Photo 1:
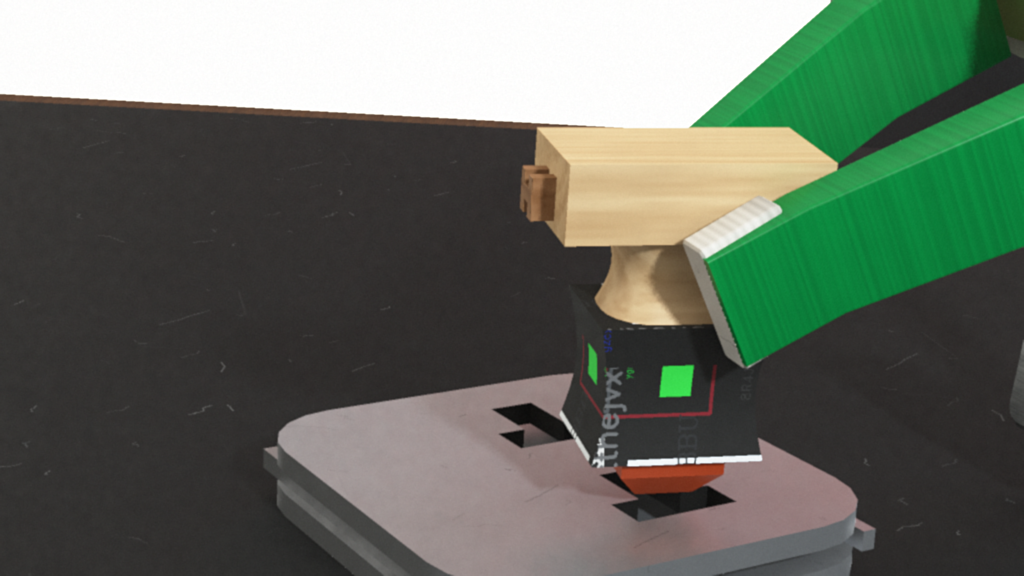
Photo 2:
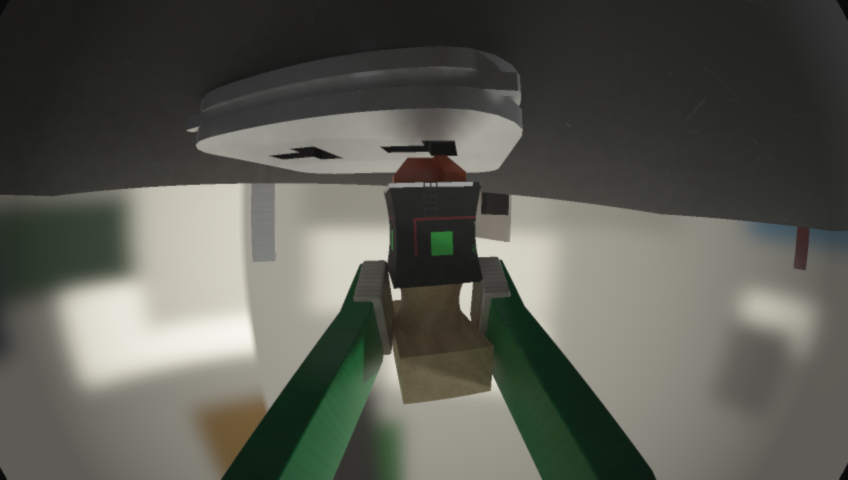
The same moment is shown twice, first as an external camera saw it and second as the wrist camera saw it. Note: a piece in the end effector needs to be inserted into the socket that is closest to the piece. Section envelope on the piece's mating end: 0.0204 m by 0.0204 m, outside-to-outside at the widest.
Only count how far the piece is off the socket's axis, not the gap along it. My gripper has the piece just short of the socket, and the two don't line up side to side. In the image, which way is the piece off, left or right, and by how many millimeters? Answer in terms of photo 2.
Right, 1.7 mm

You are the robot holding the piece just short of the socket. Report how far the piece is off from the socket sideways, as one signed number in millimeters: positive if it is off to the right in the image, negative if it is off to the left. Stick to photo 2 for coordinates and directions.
+1.7 mm

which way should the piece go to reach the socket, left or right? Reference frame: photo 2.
left

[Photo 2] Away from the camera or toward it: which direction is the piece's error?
Away from the camera.

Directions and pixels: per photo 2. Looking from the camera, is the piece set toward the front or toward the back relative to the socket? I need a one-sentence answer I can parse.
It is set toward the back.

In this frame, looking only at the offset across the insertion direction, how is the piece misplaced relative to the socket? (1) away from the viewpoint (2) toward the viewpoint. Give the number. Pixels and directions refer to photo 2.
1

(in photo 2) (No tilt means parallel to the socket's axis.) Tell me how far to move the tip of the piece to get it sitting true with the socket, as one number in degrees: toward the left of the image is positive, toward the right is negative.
-3.2°

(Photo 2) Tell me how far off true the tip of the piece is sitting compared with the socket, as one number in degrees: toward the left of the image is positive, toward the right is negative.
3.2°

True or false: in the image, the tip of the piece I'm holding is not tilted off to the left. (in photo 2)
False
